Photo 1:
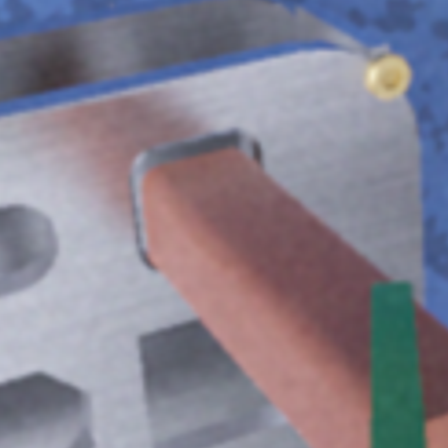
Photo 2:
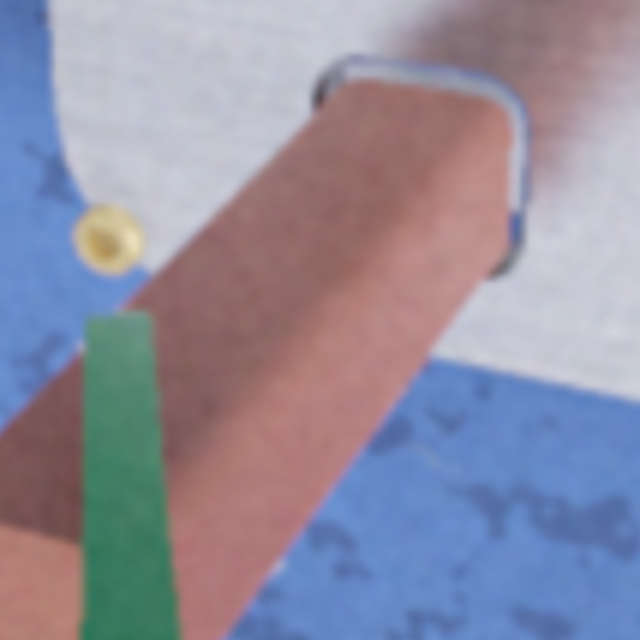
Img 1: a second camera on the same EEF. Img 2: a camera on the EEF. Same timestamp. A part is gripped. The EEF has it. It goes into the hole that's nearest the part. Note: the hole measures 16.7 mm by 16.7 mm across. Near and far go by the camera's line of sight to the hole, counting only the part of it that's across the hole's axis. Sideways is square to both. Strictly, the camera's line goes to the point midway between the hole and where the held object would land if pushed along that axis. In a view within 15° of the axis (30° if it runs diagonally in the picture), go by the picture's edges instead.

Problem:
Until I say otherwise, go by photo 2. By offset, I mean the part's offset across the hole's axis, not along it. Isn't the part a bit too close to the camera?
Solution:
Yes
